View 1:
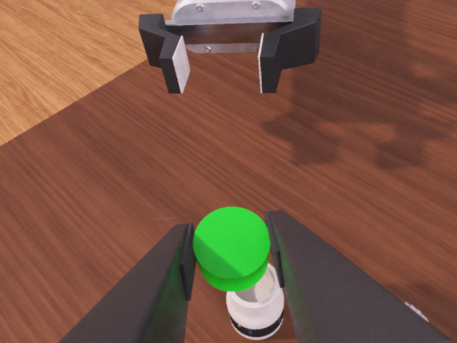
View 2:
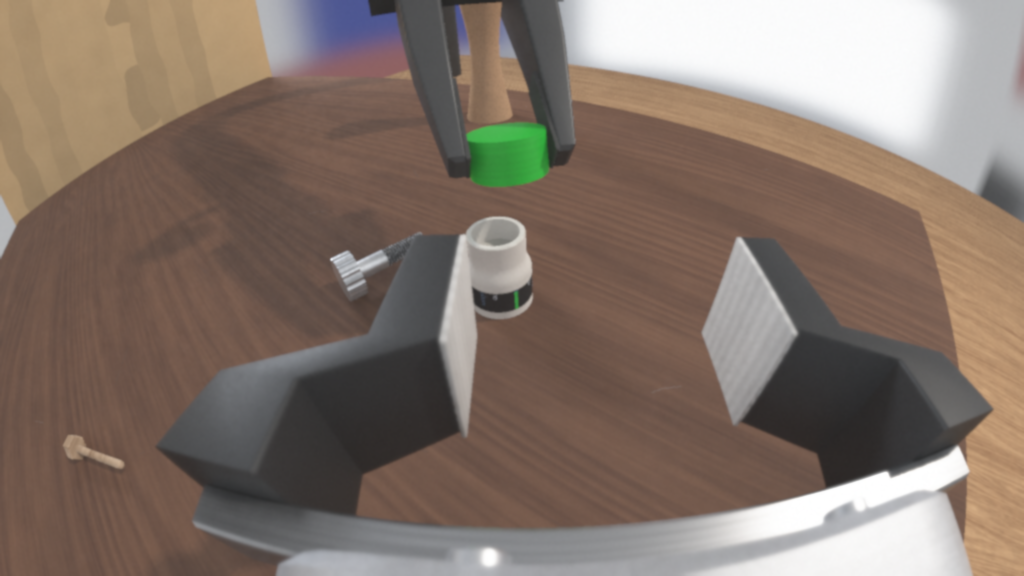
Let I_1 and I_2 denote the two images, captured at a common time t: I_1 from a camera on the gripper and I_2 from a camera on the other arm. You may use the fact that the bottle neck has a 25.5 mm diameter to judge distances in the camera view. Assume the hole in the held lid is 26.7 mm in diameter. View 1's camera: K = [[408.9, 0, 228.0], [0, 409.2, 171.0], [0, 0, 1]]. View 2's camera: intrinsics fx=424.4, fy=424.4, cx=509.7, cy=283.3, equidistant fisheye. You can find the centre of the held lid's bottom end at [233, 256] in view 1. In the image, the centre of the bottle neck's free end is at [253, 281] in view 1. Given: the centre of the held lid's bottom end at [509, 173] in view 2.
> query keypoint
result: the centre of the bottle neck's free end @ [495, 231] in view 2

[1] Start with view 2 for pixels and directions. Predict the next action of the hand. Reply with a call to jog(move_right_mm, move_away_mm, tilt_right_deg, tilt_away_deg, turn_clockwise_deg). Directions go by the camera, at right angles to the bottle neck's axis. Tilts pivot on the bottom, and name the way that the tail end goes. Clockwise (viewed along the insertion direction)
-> jog(-7.6, -1.2, 3, -7, 0)
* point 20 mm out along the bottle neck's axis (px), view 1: [251, 261]
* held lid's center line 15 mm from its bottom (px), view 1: [231, 242]
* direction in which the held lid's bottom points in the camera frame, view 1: [0.05, 0.55, 0.84]
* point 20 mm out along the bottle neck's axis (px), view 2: [491, 190]
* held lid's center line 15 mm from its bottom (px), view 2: [505, 136]
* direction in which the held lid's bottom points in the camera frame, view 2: [0.11, 0.83, 0.55]
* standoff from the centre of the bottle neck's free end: 26.5 mm
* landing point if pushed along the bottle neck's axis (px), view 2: [513, 229]
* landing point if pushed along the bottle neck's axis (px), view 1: [237, 283]
